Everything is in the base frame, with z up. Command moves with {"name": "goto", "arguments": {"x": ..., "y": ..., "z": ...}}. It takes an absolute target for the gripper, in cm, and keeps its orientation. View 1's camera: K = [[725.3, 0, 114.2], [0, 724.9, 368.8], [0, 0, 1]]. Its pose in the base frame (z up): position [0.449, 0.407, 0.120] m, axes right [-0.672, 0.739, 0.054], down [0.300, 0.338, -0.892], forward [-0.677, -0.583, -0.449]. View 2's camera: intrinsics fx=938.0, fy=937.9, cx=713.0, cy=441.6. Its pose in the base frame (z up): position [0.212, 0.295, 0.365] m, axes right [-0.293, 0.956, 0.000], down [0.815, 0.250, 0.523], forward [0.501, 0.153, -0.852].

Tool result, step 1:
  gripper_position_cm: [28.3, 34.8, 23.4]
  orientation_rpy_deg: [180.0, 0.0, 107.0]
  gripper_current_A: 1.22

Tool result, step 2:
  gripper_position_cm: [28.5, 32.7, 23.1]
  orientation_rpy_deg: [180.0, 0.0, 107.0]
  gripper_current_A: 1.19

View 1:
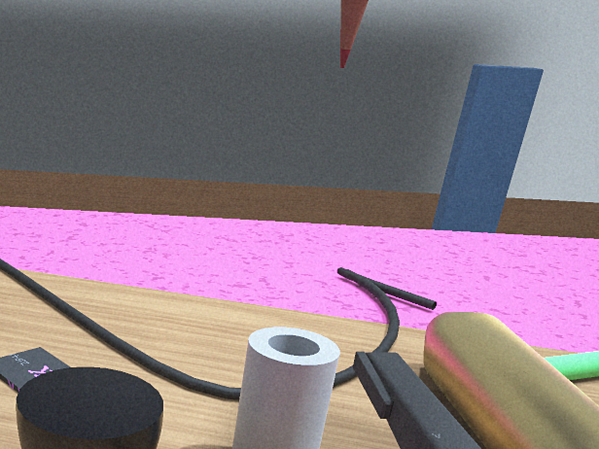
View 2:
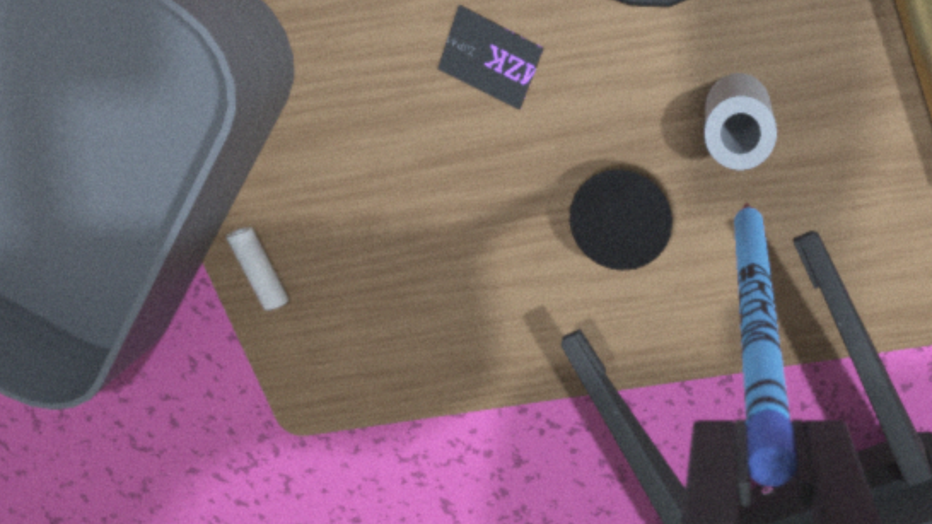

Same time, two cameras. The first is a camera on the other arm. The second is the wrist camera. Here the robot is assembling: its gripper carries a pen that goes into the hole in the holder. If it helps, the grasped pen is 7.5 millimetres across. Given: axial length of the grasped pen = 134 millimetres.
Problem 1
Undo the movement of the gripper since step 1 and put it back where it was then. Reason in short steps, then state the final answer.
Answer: Now at [28.5, 32.7, 23.1]
Move by [-0.2, 2.1, 0.3]
x: 28.5 - 0.2 = 28.3
y: 32.7 + 2.1 = 34.8
z: 23.1 + 0.3 = 23.4
=> {"name": "goto", "arguments": {"x": 28.3, "y": 34.8, "z": 23.4}}
